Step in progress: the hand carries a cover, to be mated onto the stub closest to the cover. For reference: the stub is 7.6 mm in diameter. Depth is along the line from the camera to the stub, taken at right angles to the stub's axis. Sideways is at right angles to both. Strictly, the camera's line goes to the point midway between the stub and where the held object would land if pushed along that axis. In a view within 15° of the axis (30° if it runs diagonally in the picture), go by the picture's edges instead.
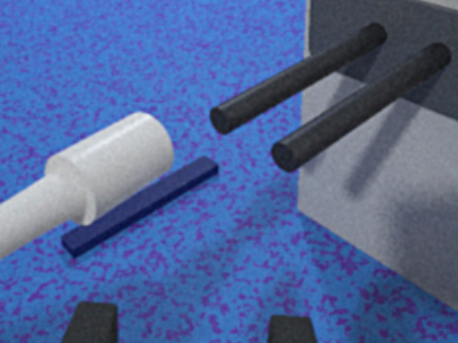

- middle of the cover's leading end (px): (149, 143)
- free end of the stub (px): (219, 121)
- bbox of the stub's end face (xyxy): [209, 107, 230, 135]
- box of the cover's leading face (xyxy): [125, 112, 174, 173]
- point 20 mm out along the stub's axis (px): (155, 156)
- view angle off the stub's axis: 56 degrees
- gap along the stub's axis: 17.9 mm
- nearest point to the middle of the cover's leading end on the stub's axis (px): (163, 152)
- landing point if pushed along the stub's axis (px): (205, 113)

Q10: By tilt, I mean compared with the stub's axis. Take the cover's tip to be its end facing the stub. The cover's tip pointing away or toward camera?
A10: away

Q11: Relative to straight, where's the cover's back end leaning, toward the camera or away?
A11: It's leaning toward the camera.

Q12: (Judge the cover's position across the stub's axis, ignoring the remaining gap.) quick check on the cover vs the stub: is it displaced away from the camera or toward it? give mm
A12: away from the camera, 3.9 mm

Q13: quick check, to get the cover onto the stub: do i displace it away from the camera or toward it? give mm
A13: toward the camera, 3.9 mm

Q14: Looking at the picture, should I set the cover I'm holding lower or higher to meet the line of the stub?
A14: lower

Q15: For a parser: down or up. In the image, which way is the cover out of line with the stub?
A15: up
